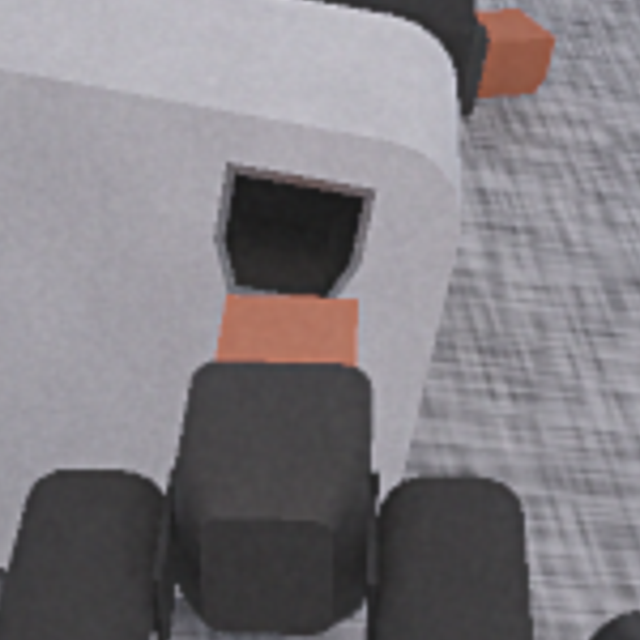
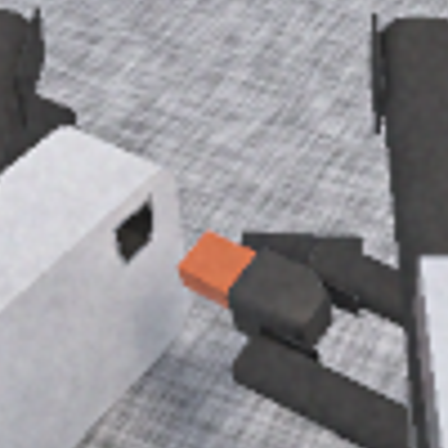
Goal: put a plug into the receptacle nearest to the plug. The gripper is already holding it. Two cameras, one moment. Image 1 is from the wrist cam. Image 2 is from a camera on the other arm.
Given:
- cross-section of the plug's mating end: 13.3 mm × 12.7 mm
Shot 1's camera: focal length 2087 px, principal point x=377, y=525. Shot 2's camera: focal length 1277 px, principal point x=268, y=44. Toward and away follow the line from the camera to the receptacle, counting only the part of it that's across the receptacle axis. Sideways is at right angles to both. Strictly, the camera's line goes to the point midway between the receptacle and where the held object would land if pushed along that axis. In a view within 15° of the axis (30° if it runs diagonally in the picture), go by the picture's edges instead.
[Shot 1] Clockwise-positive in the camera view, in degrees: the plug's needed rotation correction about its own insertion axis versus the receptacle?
10°

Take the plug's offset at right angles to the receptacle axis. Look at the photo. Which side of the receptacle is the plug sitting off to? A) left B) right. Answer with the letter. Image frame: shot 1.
B

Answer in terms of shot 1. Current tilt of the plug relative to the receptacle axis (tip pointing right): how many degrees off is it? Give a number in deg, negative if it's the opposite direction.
1

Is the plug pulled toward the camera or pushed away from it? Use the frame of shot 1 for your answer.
pushed
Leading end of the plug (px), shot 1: x=293, y=350
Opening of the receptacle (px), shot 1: x=289, y=240
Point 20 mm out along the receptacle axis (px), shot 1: x=279, y=333
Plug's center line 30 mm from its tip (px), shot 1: x=273, y=524
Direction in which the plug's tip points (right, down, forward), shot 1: [0.03, -0.59, 0.81]
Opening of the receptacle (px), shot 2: x=135, y=232
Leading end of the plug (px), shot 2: x=196, y=262
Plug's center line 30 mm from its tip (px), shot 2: x=292, y=310
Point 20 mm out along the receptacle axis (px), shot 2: x=196, y=261
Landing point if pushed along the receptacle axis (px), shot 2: x=140, y=235
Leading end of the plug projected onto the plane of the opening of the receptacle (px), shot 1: x=301, y=263
